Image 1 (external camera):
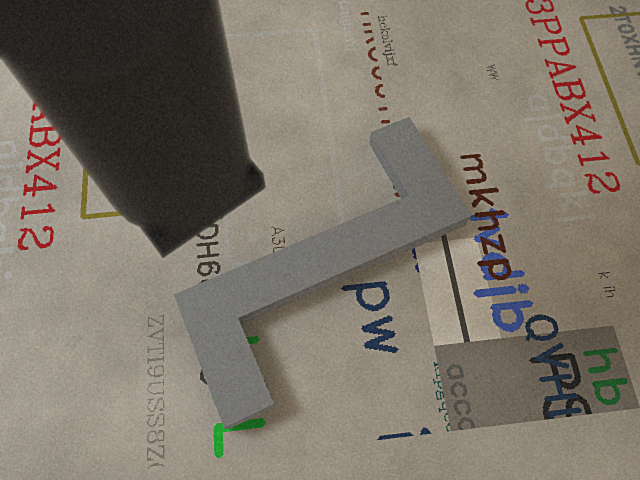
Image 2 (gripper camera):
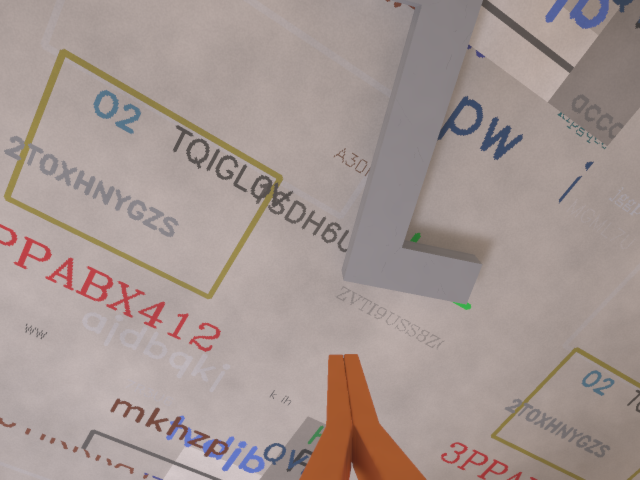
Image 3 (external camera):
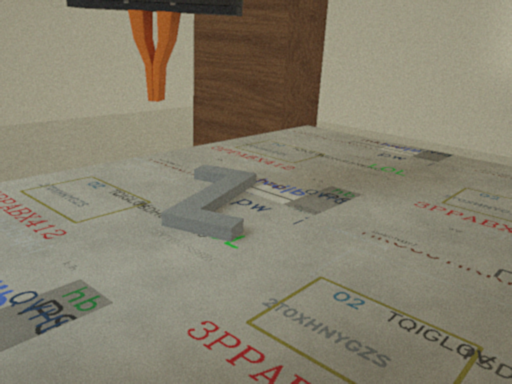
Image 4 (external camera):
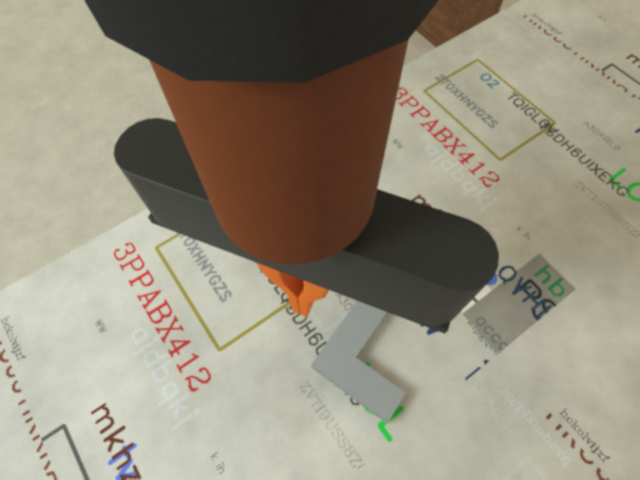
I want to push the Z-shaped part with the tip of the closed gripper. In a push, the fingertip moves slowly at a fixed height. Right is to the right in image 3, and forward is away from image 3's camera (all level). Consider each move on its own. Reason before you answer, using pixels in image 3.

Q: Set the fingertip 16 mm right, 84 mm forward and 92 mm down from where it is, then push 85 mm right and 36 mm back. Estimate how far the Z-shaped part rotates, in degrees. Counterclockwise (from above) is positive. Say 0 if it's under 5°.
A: Center of mass: [215, 195]
Path: [191, 182] to [277, 198]
Looking along the push, its line passes 25 mm left of the center of mass.
Pushing on the left turns it clockwise.
Answer: -43

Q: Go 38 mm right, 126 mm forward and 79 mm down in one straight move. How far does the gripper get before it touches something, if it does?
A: Path of the gripper's tip: [156, 100] to [217, 159]
Height above the table: 97 mm to 19 mm
Nothing is in the way.
Answer: All the way

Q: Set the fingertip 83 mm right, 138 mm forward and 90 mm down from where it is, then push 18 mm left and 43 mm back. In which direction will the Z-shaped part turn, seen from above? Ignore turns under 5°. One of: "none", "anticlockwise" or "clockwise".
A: Center of mass: [215, 195]
Path: [258, 168] to [240, 179]
The line of the push goes through the center of mass.
That leaves almost no lever to turn it.
Answer: none

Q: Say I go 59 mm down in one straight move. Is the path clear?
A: Path of the gripper's tip: [156, 100] to [157, 173]
Height above the table: 97 mm to 39 mm
Nothing is in the way.
Answer: Yes

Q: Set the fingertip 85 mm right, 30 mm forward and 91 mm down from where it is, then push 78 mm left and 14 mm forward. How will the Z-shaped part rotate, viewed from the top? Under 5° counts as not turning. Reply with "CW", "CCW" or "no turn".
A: Center of mass: [215, 195]
Path: [260, 202] to [175, 193]
Looking along the push, its line passes 8 mm left of the center of mass.
Pushing on the left turns it clockwise.
Answer: CW

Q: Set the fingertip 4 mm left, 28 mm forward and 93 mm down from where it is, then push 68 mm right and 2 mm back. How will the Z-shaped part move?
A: Center of mass: [215, 195]
Path: [160, 201] to [236, 206]
Looking along the push, its line passes 19 mm right of the center of mass.
Pushing on the right turns it counterclockwise.
Answer: It slides, and turns counterclockwise by about 30° (seen from above).
